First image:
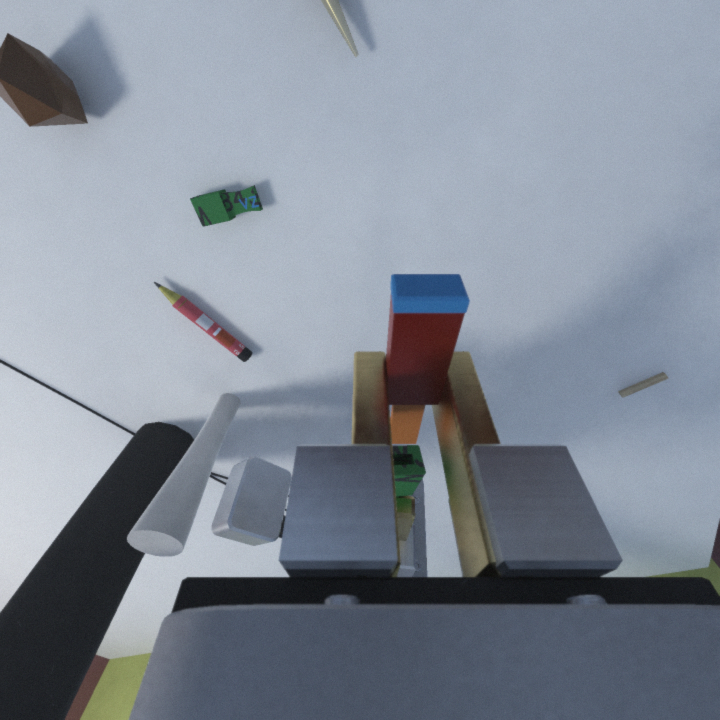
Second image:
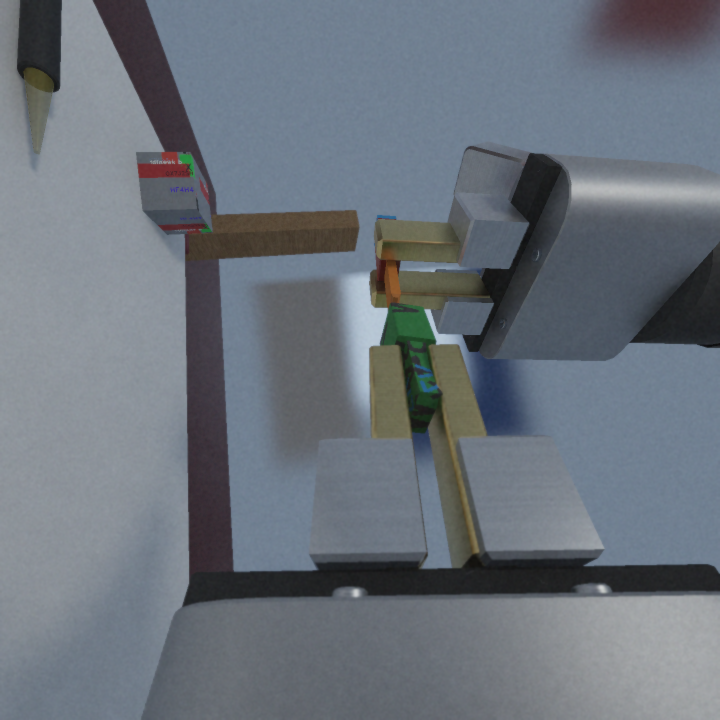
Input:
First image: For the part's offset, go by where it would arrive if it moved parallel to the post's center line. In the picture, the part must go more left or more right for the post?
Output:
More left
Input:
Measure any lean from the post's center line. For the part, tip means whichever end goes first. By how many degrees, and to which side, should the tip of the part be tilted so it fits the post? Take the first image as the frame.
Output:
8° to the left
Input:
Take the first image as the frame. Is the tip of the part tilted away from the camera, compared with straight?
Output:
Yes
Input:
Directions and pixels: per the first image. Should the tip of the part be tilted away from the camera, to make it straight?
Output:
No
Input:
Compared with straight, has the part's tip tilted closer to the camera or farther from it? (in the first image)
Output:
Farther from the camera.
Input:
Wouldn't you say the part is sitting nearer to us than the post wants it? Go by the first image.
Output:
Yes
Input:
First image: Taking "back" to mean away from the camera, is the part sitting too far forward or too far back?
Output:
too far forward
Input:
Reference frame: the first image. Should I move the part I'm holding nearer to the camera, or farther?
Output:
I should move it farther.
